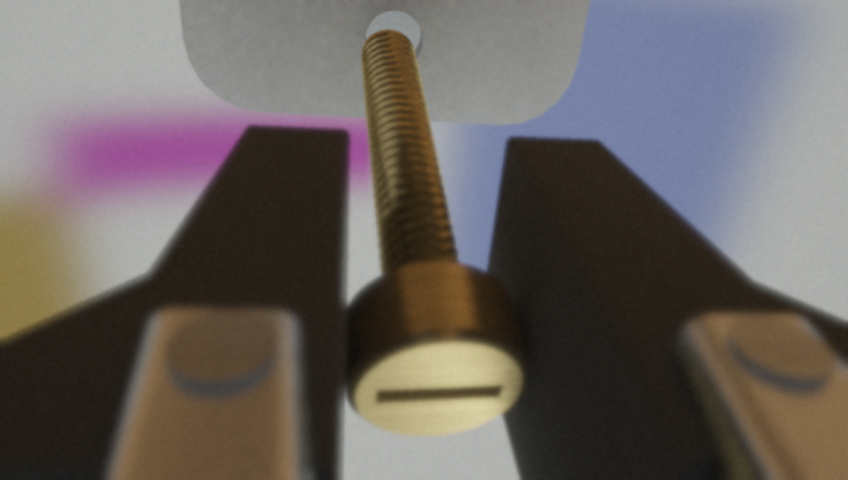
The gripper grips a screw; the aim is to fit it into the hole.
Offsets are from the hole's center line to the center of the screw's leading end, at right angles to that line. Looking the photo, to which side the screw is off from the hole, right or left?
Left
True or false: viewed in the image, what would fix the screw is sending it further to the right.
True
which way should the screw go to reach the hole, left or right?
right
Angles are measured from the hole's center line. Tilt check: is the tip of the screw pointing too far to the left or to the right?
left
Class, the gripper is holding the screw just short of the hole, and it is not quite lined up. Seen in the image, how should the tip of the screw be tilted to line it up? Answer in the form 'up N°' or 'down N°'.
down 14°
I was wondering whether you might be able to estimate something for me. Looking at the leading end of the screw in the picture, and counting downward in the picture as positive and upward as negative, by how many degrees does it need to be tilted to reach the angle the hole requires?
+14°
